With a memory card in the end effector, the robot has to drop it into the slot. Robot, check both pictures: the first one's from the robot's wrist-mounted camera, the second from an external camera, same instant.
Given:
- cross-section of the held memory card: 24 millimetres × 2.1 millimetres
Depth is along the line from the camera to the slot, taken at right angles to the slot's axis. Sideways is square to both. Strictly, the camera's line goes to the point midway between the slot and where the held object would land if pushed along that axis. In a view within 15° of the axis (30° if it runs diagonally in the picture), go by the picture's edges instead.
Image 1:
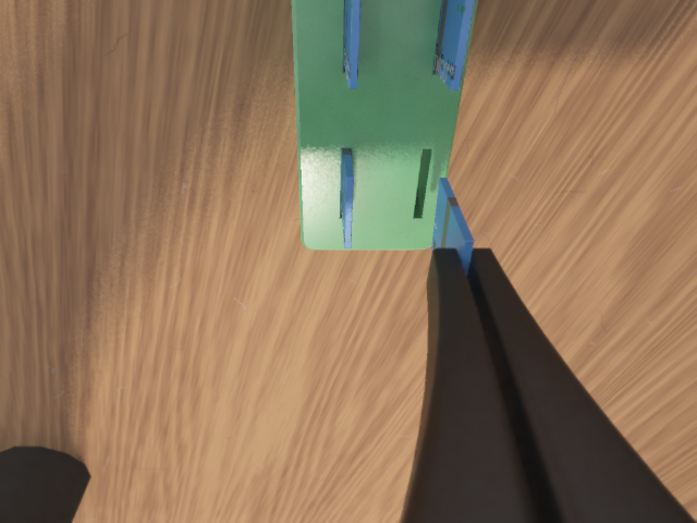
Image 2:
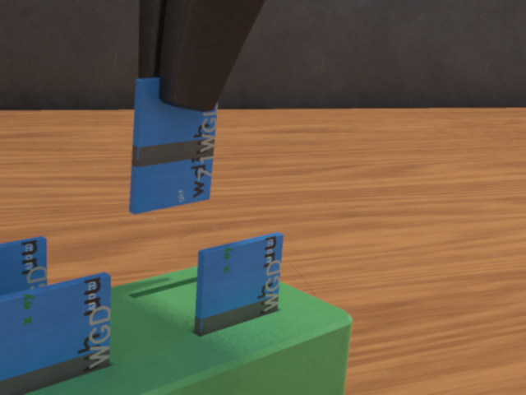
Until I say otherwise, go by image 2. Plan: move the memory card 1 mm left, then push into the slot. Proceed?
No. That move goes the wrong way. Swing the memory card's rear end 2.1° away from the camera, pivoting on its leading end. Roll it 2.6° clockwise, as seen from its rear end. Move the memory card 1 mm right. Then guide it straight in.
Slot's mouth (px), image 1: (422, 185)
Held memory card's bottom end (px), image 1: (438, 215)
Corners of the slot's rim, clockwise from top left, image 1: (422, 149), (432, 149), (422, 218), (413, 218)
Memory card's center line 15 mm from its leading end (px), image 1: (448, 243)
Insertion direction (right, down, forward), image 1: [-0.05, -0.59, 0.81]
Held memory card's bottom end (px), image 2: (170, 205)
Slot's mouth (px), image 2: (171, 284)
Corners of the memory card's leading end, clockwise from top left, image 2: (128, 212), (204, 197), (209, 199), (134, 215)
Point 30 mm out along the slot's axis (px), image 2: (176, 170)
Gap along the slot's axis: 21 mm
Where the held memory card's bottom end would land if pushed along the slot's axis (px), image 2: (167, 284)
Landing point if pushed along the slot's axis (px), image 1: (424, 183)
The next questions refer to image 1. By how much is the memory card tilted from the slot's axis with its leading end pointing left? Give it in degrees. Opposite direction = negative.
-2.4
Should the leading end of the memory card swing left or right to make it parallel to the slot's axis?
Left
